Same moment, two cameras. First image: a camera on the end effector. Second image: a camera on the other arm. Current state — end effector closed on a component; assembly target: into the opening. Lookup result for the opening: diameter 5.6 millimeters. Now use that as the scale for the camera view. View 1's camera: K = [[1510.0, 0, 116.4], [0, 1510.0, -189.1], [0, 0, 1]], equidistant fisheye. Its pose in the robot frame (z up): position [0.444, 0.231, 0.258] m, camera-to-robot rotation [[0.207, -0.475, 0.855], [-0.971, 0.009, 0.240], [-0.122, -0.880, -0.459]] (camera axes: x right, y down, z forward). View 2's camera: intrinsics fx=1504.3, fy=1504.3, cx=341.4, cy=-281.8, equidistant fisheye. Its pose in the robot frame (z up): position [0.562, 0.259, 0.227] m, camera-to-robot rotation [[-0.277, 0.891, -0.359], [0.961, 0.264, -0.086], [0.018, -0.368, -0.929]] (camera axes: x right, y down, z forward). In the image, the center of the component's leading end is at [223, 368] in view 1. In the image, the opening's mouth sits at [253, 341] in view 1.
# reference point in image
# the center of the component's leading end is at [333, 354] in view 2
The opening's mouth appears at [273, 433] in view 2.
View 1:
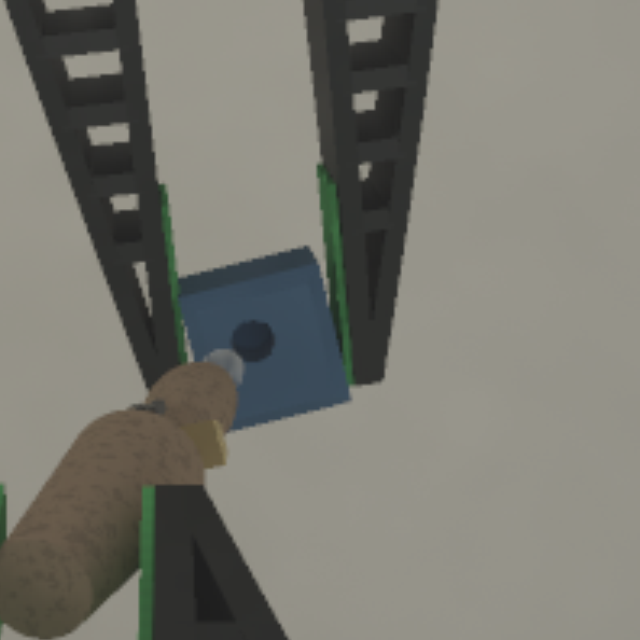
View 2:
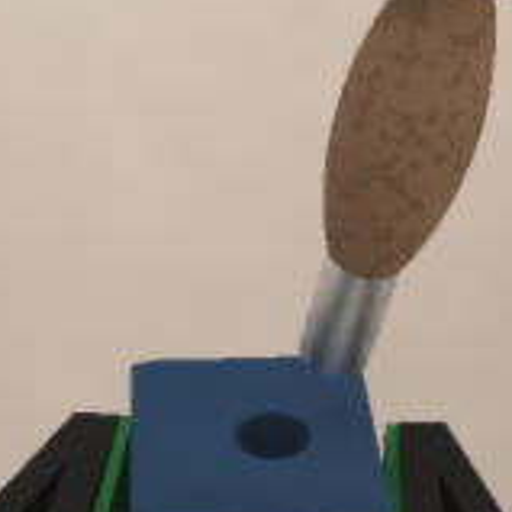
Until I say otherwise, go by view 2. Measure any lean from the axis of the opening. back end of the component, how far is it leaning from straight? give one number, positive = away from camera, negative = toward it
-2°

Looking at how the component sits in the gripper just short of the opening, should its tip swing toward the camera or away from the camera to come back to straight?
Its tip should swing 2° toward the camera.

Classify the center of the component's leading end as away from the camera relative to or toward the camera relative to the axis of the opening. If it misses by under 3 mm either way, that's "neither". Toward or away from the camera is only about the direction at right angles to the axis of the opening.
neither

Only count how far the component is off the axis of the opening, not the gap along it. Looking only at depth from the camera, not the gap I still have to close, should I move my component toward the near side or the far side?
Toward the near side.

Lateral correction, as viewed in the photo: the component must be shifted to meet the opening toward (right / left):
Left

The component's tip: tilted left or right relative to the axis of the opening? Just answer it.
Left

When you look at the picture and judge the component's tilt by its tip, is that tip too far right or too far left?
The tip is too far left.
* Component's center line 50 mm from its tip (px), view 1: [126, 486]
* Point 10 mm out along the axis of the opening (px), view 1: [258, 359]
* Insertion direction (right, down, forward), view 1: [0.03, 0.12, 0.99]
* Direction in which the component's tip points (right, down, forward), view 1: [0.25, 0.13, 0.96]
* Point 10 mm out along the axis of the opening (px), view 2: [273, 329]
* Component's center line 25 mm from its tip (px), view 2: [424, 69]
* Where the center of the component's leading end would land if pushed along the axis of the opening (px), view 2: [331, 424]
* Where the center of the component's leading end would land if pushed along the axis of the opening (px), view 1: [221, 356]

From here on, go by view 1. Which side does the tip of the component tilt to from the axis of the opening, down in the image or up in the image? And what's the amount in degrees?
Down, 1 degree
